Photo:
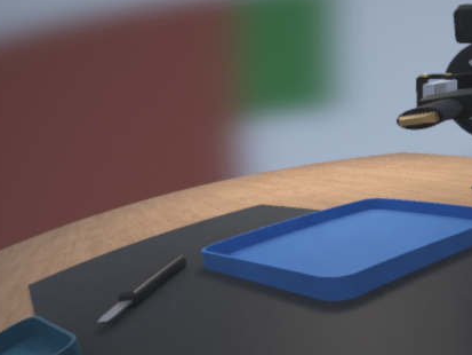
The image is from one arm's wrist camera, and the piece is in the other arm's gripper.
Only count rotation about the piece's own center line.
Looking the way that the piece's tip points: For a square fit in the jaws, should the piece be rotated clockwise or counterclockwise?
counterclockwise

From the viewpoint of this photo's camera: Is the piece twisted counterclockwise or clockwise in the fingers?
counterclockwise

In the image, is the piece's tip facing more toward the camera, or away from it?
toward

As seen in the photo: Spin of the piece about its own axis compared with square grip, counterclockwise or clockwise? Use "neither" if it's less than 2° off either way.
counterclockwise

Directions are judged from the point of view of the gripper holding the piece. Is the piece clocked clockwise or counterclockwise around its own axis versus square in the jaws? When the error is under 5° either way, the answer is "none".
clockwise
